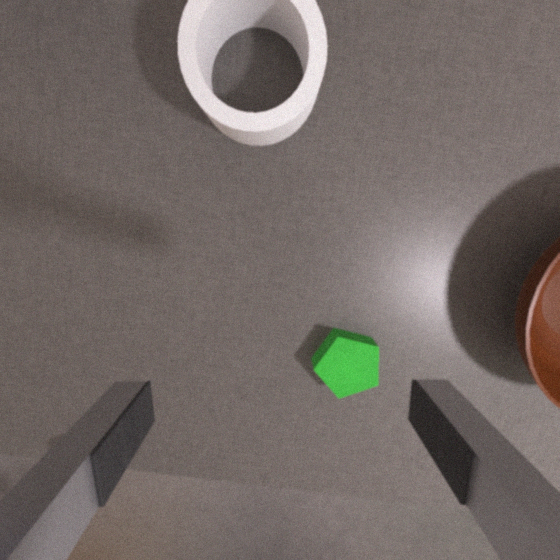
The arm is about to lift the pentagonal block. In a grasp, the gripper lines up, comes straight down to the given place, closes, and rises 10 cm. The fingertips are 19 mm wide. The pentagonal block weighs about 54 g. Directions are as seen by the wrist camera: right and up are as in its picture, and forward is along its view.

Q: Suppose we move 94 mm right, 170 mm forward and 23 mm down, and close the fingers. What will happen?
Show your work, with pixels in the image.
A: Open fingertips: (322, 355) and (431, 354)
Their height above the table: 7 mm
Way in: a finger hits the pentagonal block at (324, 371).
Answer: A finger hits the pentagonal block on the way in.

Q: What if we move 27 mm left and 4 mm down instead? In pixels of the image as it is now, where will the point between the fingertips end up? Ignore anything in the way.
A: (215, 409)

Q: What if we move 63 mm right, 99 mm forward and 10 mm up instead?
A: (365, 333)

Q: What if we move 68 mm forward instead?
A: (280, 357)

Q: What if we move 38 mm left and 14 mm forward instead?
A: (197, 388)

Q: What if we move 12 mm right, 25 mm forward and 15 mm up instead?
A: (304, 350)

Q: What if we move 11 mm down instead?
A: (281, 426)

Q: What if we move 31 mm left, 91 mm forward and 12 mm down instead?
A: (236, 365)

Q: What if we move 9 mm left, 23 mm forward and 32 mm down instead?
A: (262, 447)
